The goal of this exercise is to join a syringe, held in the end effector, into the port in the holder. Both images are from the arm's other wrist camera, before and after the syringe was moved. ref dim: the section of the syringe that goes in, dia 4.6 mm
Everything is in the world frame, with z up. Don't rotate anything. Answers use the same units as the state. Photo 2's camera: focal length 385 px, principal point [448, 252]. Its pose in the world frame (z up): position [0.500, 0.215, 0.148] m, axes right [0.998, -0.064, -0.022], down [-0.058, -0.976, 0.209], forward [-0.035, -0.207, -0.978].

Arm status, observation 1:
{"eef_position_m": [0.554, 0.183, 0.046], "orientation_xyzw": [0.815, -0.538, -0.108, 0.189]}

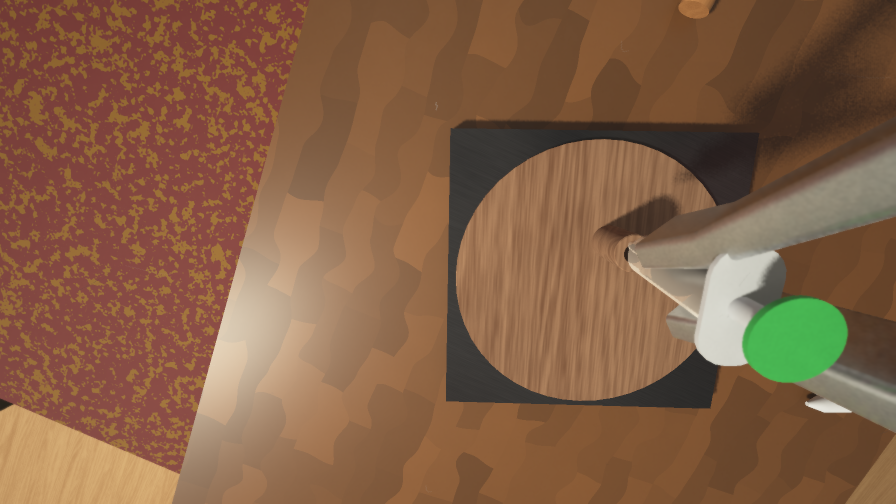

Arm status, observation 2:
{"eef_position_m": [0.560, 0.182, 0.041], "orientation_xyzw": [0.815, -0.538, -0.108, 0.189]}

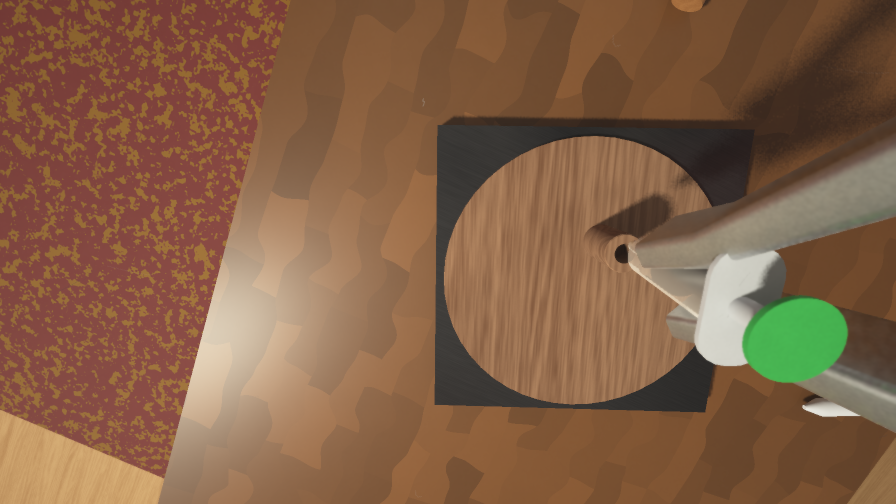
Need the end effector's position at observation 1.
[0.554, 0.183, 0.046]

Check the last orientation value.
[0.815, -0.538, -0.108, 0.189]

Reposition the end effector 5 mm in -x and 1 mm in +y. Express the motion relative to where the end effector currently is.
[-0.005, 0.001, 0.000]
